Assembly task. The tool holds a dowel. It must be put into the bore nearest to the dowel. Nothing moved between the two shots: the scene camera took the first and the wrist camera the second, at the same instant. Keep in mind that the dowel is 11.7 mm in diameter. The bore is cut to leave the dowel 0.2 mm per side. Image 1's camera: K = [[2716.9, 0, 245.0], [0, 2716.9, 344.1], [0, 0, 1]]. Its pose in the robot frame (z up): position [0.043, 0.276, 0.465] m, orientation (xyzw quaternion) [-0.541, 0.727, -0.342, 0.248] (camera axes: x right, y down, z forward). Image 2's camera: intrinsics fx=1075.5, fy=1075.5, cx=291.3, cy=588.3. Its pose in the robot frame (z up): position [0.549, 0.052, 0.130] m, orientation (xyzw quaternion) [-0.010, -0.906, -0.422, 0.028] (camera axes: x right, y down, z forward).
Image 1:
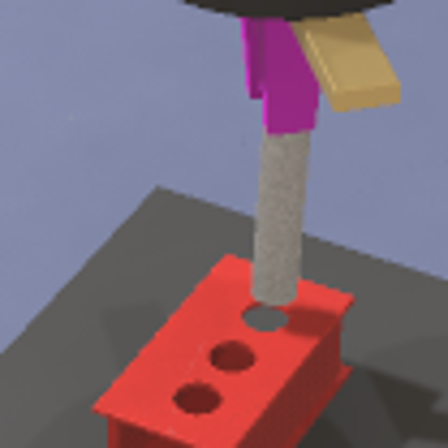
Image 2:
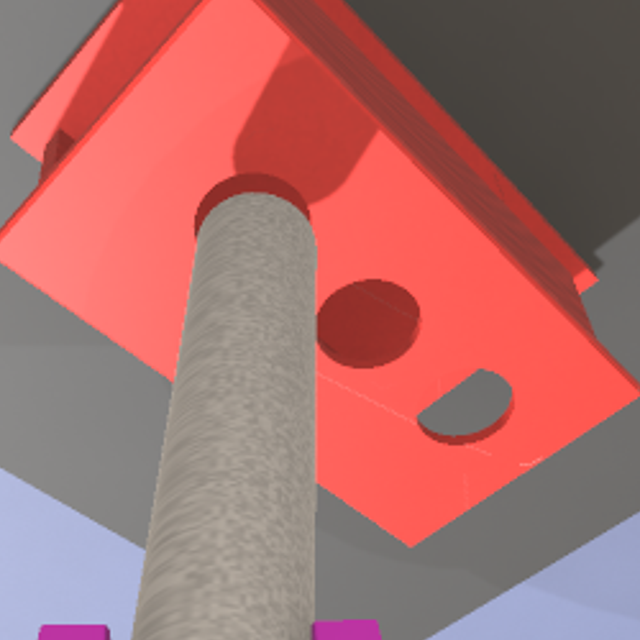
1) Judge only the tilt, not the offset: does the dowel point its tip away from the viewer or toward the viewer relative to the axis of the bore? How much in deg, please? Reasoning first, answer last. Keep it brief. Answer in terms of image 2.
If it were straight, the dowel would be seen about 33° from end-on
It's seen about 28° from end-on
Its rear end leans 33 - 28 = 5° toward the viewer, so its tip points away from the viewer
=> 5 degrees away
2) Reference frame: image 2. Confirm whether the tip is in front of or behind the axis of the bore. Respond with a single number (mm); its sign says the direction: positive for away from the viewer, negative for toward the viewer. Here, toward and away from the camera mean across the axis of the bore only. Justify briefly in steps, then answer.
Image 2: tip at (256, 250), bore at (253, 228)
Image 1: tip at (274, 293), bore at (265, 316)
Let g be the gap along the axis, d the offset away from image 2's camera, and s the offset to the right in image 2
s ≈ 0.2 mm
In image 2 it looks 2.1 mm out along the axis: 0.52 g + 0.85 d = 2.1
In image 1 it looks 5.9 mm out along the axis: 0.77 g - 0.22 d - 0.6 s = 5.9
Solving: g = 7.3 mm, d = -2.0 mm
=> -2.0
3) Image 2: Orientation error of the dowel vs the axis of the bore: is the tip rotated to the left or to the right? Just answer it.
right
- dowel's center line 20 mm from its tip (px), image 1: (279, 225)
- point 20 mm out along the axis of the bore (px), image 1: (266, 253)
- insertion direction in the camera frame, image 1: [-0.01, 0.77, 0.64]
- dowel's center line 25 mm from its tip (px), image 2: (244, 402)
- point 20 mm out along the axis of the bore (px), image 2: (260, 349)
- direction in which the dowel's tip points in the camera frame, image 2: [0.02, -0.71, 0.70]
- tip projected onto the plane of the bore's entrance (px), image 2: (254, 210)
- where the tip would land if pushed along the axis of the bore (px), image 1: (273, 315)
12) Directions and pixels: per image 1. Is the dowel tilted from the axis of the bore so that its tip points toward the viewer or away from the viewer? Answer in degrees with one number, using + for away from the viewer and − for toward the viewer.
-6
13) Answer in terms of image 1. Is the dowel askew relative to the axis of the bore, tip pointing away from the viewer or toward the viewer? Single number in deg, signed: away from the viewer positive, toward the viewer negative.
-6
